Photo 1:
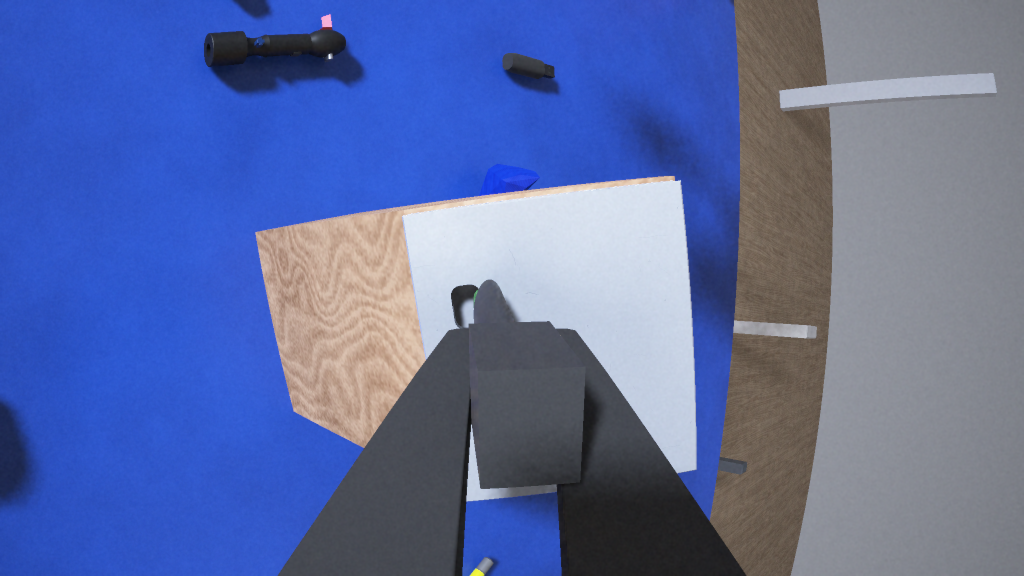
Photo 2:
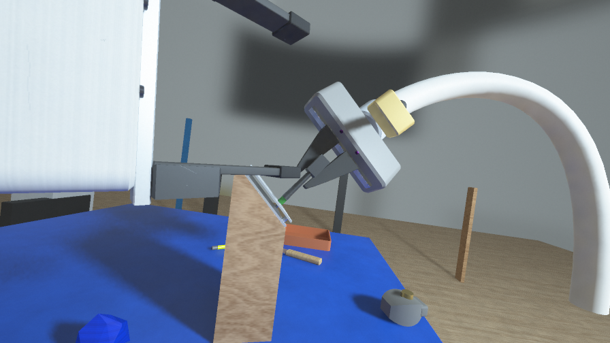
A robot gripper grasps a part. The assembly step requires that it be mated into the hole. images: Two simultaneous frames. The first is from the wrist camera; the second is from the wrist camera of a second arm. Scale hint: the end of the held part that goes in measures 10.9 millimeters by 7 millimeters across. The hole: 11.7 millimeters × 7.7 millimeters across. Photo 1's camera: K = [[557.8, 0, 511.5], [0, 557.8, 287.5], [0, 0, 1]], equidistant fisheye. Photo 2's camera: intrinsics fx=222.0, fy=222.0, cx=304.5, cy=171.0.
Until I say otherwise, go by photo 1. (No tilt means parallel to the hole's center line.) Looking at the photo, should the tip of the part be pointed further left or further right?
It should be pointed further right.
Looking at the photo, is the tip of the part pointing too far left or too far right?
It's pointing too far left.
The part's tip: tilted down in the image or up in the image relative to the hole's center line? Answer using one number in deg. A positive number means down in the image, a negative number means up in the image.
0.4
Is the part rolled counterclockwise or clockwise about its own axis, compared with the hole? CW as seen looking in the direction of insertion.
clockwise
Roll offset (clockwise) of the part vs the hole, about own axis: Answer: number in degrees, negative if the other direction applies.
7.6
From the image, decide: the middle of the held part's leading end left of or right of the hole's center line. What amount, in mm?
right, 5 mm
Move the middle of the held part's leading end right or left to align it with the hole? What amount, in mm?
left, 5 mm
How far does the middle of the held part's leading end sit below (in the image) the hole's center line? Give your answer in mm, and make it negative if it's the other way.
0
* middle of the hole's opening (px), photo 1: (467, 307)
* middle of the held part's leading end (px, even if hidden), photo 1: (487, 309)
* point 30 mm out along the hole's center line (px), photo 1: (455, 339)
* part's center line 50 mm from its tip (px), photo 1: (510, 372)
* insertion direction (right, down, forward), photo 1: [0.00, -0.19, 0.98]
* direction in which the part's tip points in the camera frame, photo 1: [-0.12, -0.18, 0.98]
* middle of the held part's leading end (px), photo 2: (279, 202)
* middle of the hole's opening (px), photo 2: (281, 206)
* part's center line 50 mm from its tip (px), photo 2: (310, 172)
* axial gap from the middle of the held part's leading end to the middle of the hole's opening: 1 mm
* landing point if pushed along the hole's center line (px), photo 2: (279, 203)
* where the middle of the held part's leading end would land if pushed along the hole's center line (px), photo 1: (487, 308)
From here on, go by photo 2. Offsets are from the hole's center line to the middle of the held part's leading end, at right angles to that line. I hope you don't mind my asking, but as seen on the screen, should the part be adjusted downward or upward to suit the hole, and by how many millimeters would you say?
Downward, 5 mm
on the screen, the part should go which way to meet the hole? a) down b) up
a
